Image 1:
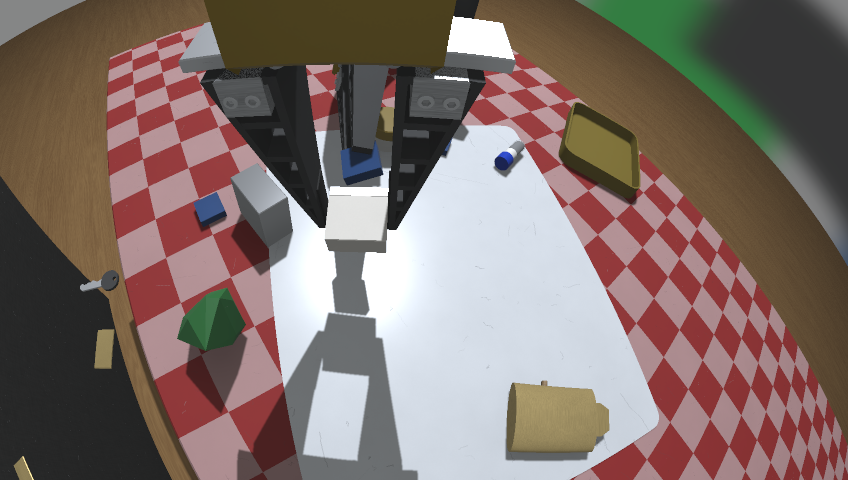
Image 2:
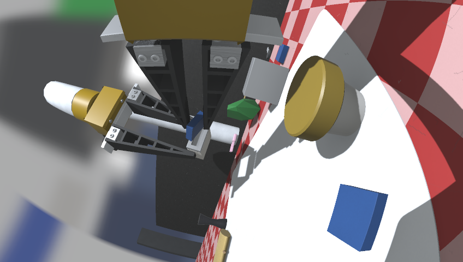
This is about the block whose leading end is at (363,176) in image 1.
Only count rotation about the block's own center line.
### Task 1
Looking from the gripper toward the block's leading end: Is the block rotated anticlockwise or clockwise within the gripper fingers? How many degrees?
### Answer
30° clockwise

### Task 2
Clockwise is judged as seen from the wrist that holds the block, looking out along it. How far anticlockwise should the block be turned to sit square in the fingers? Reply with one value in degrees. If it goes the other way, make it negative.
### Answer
30

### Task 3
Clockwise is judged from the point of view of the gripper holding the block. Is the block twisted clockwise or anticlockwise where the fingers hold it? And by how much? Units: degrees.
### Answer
30° clockwise
